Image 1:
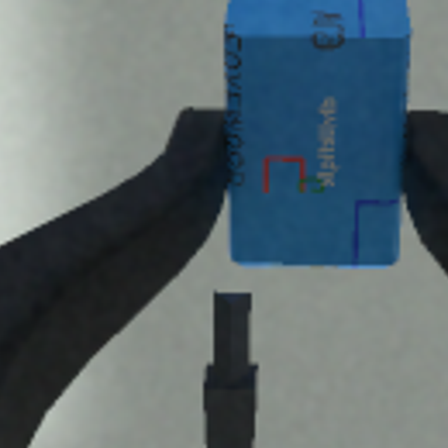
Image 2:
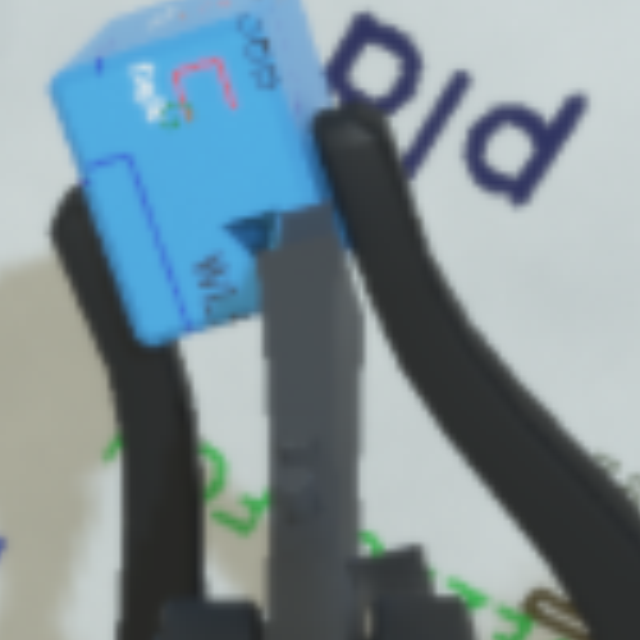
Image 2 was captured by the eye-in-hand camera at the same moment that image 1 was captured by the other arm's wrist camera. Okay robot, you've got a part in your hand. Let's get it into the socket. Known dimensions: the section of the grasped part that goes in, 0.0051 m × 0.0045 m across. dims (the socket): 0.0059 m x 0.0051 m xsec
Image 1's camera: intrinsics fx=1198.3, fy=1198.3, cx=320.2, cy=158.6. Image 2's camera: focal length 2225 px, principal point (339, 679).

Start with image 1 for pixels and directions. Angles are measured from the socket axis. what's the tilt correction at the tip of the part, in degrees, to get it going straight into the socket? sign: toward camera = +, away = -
+16°
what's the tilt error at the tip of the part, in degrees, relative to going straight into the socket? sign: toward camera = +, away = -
-16°
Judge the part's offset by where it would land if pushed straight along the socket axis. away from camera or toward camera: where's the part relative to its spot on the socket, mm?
away from camera, 2.5 mm
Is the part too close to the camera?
No.
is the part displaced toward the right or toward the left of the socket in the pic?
toward the left
